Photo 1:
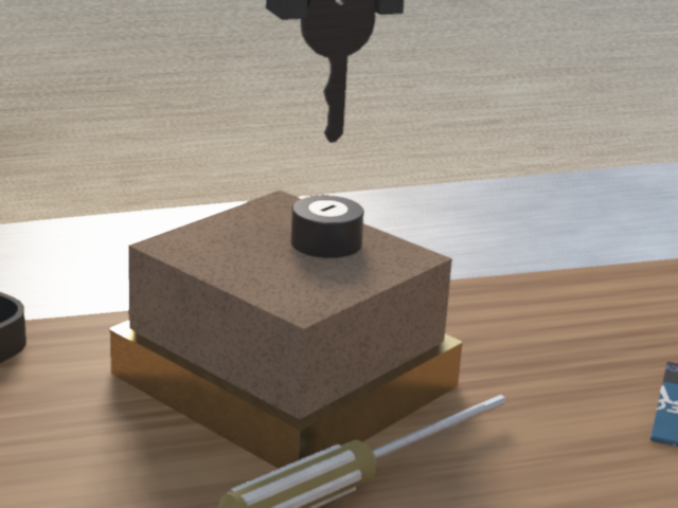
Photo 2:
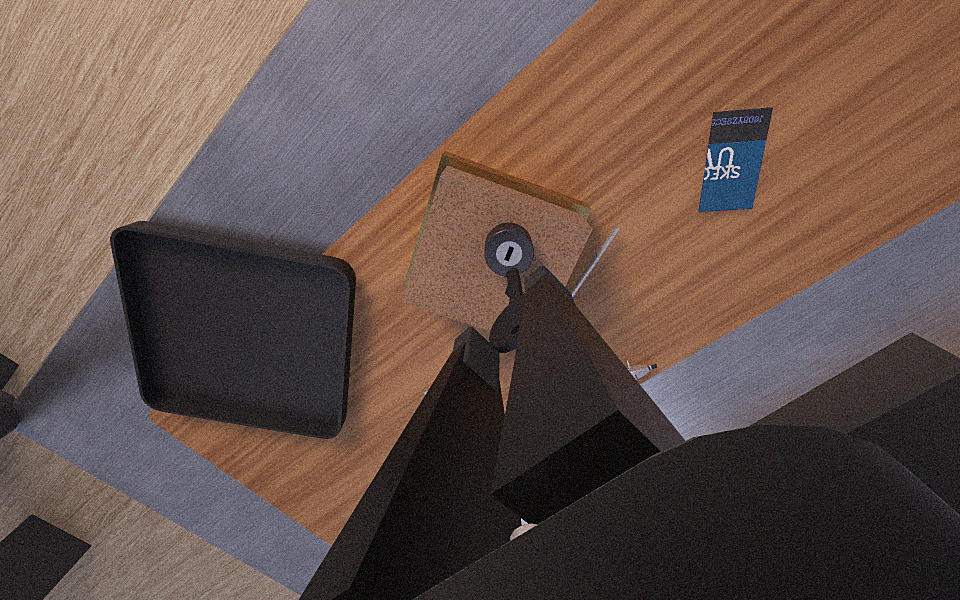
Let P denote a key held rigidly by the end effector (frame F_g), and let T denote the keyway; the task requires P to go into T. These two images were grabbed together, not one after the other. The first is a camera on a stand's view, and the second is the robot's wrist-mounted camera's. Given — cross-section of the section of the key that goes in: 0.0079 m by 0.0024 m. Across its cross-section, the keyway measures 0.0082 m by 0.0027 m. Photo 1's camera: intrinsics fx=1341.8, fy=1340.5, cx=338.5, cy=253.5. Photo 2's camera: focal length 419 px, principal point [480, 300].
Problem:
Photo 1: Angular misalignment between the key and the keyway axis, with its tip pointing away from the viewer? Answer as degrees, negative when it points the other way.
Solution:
3
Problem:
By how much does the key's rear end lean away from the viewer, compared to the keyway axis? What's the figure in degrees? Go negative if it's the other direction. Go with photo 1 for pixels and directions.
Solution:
-3
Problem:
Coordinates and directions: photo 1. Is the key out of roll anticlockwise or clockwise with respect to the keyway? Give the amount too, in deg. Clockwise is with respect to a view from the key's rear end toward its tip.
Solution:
clockwise, 26°
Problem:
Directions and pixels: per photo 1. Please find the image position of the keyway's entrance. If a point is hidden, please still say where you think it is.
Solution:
[328, 208]
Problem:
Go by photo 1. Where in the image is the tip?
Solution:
[331, 141]
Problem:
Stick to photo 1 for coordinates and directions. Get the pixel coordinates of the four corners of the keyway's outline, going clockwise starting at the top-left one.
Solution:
[317, 210], [332, 204], [338, 206], [323, 212]
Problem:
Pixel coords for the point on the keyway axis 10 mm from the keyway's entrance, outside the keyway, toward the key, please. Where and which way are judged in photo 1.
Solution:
[329, 182]
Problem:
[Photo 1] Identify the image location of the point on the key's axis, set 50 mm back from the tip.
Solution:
[338, 5]
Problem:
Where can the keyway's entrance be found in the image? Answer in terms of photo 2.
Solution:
[509, 253]
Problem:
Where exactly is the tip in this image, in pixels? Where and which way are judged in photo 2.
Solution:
[510, 271]
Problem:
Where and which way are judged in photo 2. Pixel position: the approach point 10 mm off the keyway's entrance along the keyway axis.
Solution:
[509, 260]
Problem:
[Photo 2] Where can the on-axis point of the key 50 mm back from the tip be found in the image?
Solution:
[517, 328]
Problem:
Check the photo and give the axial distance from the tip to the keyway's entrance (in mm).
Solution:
26.0 mm
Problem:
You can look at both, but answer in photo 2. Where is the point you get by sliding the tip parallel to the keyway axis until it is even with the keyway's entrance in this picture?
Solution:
[509, 253]
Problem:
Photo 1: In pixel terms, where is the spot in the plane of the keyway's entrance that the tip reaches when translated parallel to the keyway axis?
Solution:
[328, 208]
